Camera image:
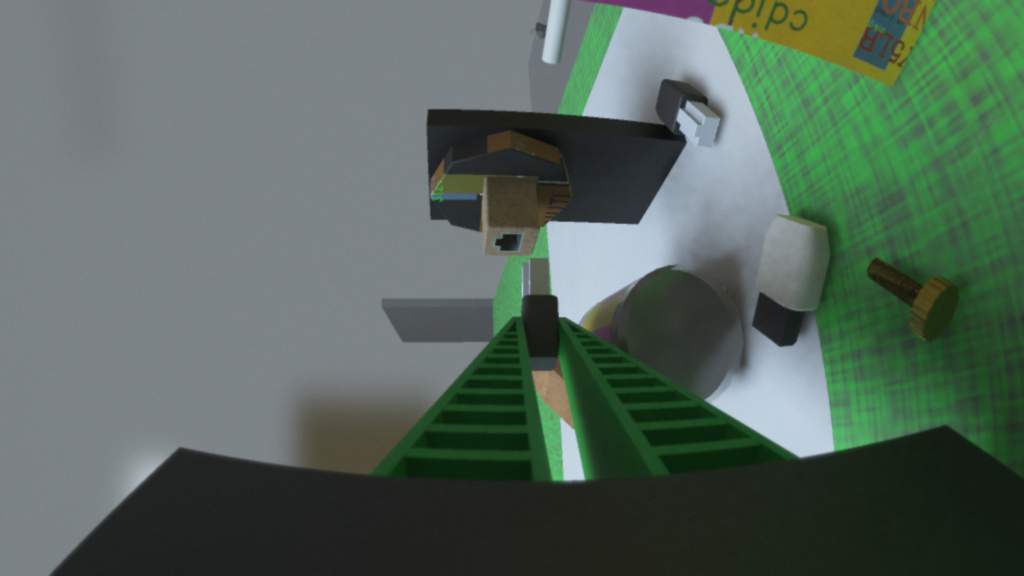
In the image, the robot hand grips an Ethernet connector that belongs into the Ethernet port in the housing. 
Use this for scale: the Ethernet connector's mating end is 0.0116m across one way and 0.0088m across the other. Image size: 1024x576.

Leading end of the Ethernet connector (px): (537, 266)
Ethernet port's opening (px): (510, 242)
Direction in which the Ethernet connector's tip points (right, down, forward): [0.00, -0.89, 0.45]
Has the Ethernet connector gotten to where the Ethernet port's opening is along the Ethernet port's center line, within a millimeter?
No
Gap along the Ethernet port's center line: 11.3 mm
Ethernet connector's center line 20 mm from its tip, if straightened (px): (542, 318)
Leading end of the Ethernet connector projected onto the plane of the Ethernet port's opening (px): (535, 238)
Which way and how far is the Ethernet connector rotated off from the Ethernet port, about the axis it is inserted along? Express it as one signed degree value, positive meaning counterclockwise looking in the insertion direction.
+5.8°
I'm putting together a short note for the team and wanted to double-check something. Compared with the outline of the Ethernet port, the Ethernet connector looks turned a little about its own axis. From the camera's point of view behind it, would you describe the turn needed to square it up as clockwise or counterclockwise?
Clockwise
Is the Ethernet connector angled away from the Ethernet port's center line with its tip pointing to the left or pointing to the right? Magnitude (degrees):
3.4° right
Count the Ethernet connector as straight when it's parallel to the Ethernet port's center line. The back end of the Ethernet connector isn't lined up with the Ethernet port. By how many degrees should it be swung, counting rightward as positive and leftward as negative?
+3.4°
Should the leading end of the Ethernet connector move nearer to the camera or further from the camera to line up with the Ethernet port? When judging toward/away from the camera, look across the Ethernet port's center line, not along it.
Further
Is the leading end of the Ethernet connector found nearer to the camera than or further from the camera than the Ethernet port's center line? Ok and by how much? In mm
1.2 mm nearer
